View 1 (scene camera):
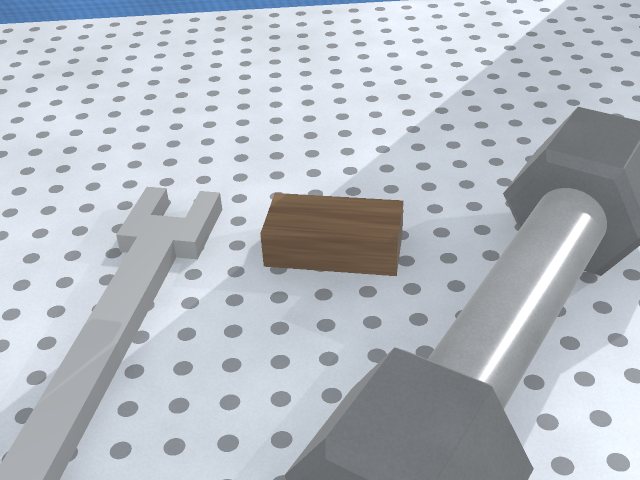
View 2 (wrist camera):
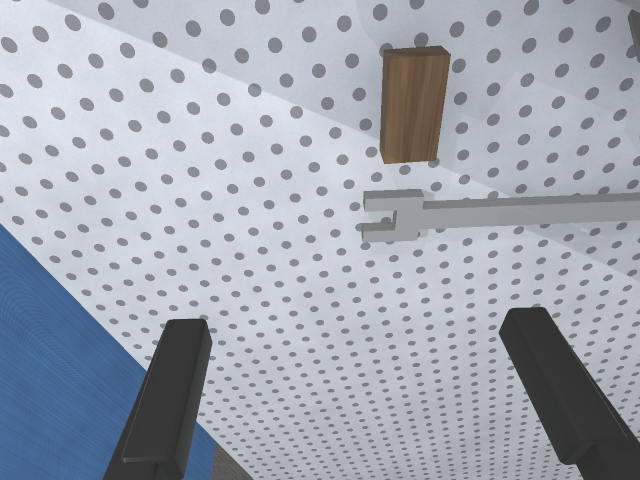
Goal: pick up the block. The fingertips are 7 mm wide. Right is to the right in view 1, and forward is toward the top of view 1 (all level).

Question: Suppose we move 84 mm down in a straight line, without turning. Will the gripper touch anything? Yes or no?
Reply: No
